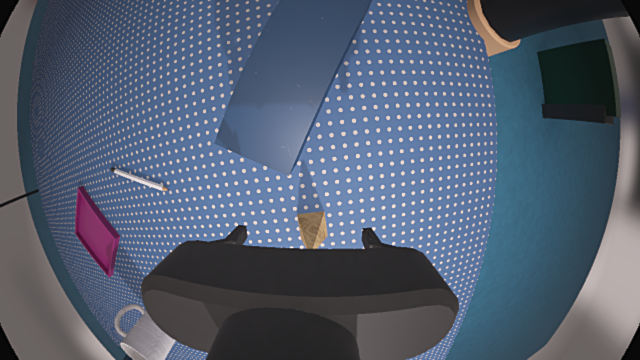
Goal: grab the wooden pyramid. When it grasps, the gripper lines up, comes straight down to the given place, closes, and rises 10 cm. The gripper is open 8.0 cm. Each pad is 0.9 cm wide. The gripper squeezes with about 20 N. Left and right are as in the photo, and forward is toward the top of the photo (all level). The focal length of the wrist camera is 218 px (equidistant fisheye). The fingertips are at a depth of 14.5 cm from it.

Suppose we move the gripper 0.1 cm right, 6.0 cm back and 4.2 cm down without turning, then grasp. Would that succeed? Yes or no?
No

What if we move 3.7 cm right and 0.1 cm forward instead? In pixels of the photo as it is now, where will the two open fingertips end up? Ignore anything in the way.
(299, 231) and (411, 230)

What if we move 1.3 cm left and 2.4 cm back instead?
(236, 258) and (342, 262)

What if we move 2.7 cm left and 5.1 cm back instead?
(226, 282) and (321, 290)

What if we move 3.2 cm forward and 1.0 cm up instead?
(237, 191) and (368, 194)
